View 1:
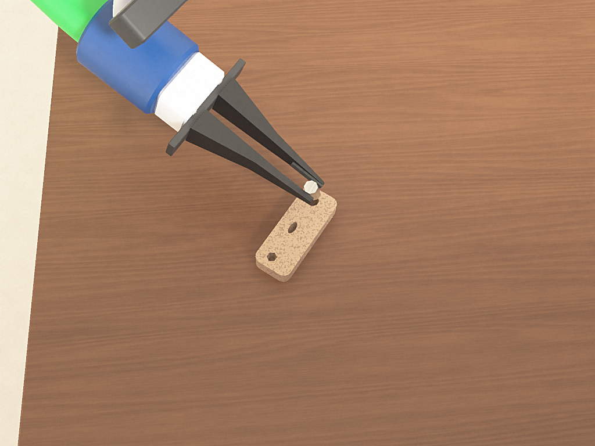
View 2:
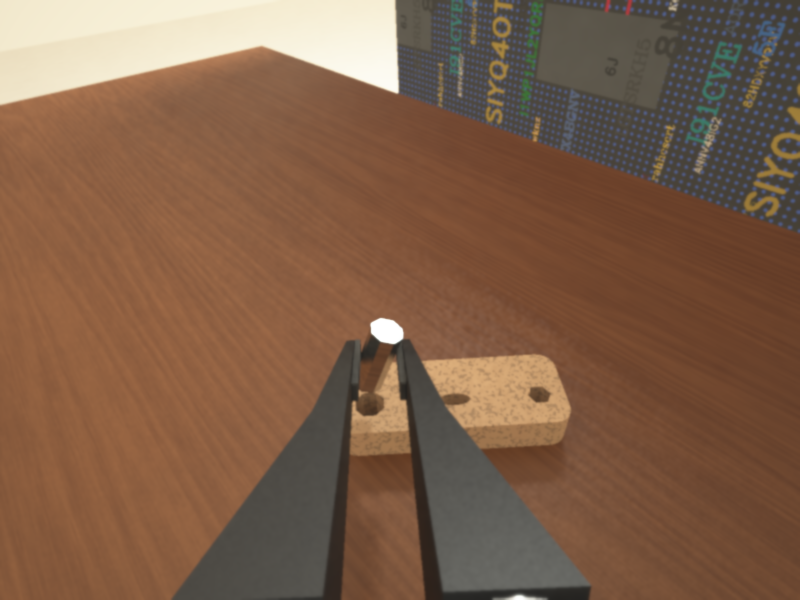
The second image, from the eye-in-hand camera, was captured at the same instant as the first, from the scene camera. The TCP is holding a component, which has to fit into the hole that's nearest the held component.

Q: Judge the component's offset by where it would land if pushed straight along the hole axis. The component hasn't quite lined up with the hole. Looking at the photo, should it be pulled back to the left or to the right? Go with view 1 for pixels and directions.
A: It should be pulled back to the left.

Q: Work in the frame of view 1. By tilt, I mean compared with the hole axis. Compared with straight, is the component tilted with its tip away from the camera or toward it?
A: It's tilted with its tip away from the camera.

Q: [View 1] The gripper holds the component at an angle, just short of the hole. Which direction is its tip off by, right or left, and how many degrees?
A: Right, 8 degrees

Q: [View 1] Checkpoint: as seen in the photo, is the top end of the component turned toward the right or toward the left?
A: left

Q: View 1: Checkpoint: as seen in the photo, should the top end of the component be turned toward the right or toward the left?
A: right
